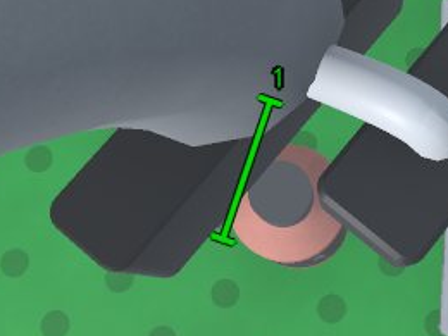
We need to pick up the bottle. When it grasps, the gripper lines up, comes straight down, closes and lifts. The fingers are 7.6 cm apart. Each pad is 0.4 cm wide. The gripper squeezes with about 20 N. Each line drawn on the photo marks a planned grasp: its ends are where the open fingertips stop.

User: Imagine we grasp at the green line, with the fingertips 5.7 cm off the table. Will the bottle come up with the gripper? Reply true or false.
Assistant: false
